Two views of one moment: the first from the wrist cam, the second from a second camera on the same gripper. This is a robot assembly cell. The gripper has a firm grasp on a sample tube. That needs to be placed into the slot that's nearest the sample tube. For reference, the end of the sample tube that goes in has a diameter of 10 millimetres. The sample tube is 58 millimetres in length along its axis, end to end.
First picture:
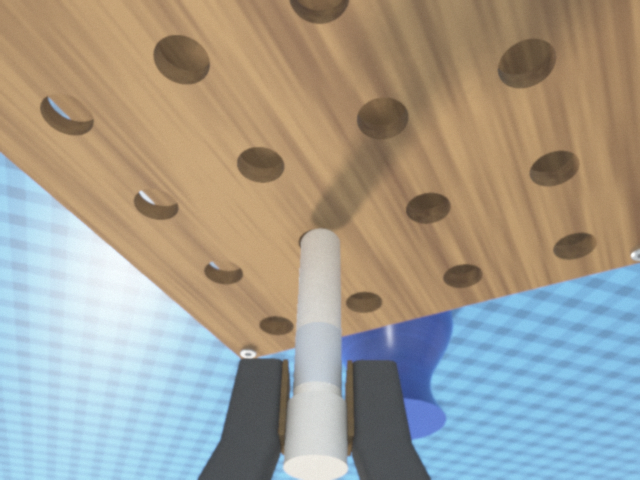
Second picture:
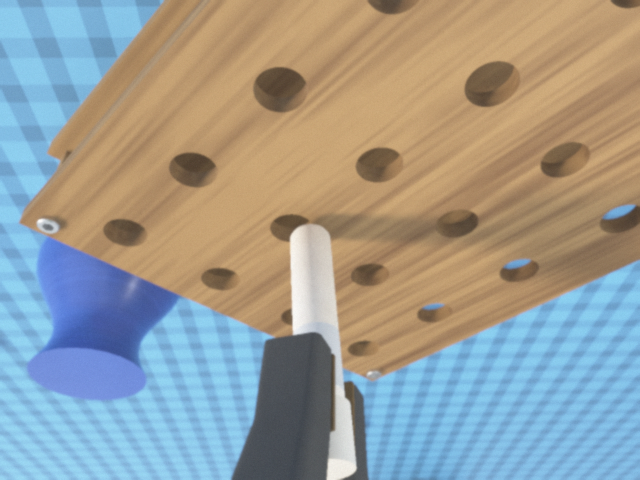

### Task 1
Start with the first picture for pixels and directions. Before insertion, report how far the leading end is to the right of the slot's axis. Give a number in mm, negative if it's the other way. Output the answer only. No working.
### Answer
0.4
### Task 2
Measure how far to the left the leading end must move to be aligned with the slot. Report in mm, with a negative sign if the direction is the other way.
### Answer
0.4
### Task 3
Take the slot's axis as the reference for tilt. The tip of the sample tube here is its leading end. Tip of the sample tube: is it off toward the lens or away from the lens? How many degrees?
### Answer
Away from the lens, 2°
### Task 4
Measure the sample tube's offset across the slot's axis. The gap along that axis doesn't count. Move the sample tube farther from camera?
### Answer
Yes
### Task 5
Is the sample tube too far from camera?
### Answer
No
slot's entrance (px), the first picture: [319, 242]
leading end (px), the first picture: [320, 241]
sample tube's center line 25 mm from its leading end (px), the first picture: [319, 321]
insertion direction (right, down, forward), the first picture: [0.02, -0.75, 0.66]
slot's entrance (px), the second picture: [291, 228]
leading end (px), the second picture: [310, 236]
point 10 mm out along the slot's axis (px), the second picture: [291, 259]
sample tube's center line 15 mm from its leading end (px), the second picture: [312, 284]
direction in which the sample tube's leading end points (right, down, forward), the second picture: [-0.06, -0.76, 0.64]
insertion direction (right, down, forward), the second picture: [-0.02, -0.77, 0.64]
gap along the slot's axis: 3.6 mm
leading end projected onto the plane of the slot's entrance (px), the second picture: [309, 225]
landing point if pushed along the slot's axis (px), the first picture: [321, 230]
